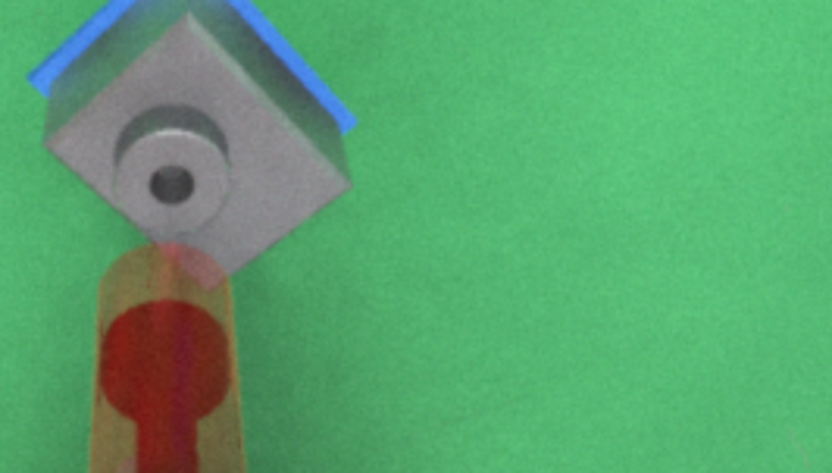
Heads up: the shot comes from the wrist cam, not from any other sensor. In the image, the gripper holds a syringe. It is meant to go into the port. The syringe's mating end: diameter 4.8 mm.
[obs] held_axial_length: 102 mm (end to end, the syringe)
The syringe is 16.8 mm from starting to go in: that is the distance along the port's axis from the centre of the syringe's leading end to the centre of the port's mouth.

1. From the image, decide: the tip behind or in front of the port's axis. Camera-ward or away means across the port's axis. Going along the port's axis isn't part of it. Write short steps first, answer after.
Tip at (163, 252), port at (171, 185)
Gap along the axis ≈ 16.8 mm
Pushed straight in, it lands at (162, 191)
Its miss has a component of 6.3 px away from the viewer
Scale that way ≈ 5.5 px/mm
Offset = 6.3 / 5.5 = 1.1 mm
=> behind
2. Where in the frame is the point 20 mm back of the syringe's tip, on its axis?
(164, 337)
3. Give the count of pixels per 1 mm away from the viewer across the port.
5.5
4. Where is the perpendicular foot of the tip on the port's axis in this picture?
(173, 246)
